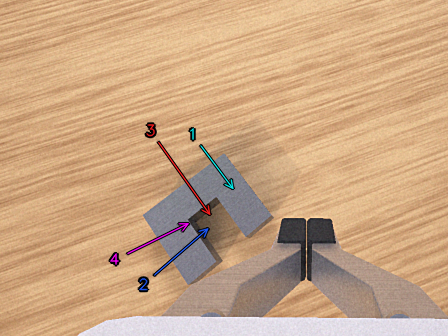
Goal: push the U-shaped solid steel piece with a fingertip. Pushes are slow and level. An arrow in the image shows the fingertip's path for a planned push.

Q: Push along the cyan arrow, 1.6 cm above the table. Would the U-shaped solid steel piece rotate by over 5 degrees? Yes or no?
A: Yes
